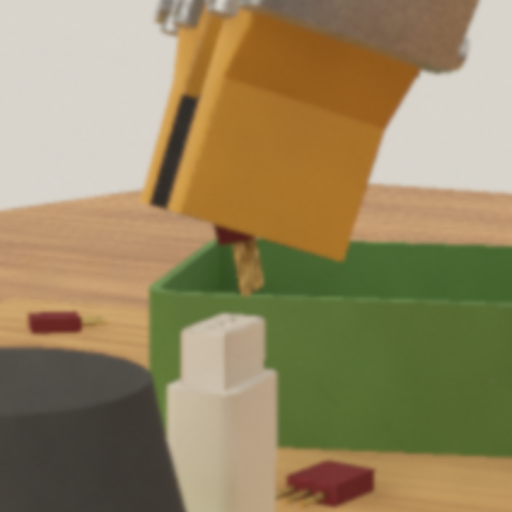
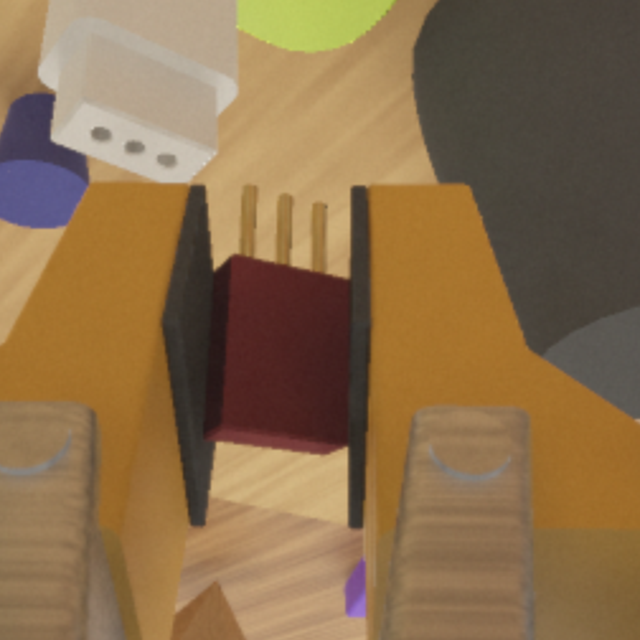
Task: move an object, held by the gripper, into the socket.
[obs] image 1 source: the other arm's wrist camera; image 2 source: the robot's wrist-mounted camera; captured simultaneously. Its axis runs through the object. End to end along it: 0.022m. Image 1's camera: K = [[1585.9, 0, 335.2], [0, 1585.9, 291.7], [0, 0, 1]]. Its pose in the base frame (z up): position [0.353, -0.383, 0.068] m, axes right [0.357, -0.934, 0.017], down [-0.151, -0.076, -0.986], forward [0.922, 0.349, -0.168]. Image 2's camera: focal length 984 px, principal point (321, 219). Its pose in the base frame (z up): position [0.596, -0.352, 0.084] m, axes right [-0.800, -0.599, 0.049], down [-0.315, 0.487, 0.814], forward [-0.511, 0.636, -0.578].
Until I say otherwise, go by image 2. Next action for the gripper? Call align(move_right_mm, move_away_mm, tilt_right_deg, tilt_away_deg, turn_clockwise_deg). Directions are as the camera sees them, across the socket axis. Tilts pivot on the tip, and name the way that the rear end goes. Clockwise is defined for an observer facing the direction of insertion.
align(-14.0, 2.6, 3, -10, 9)

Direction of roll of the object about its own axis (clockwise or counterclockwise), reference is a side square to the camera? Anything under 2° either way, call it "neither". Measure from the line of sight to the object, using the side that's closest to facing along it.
Clockwise

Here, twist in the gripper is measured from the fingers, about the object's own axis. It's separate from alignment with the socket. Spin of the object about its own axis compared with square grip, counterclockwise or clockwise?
Clockwise
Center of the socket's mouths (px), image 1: (223, 323)
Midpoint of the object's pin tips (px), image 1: (252, 290)
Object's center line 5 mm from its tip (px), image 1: (246, 255)
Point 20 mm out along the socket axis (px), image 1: (224, 189)
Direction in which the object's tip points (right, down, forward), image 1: [0.16, 0.98, 0.15]
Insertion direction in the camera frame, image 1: [-0.02, 0.99, 0.17]
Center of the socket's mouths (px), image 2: (134, 148)
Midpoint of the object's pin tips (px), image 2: (285, 196)
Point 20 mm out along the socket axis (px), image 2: (119, 333)
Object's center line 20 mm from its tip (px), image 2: (277, 414)
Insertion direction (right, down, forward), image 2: [-0.05, -0.81, 0.58]
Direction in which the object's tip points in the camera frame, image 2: [0.01, -0.90, 0.44]
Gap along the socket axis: 7 mm
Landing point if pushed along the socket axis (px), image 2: (283, 135)
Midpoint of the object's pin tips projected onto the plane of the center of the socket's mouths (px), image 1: (252, 341)
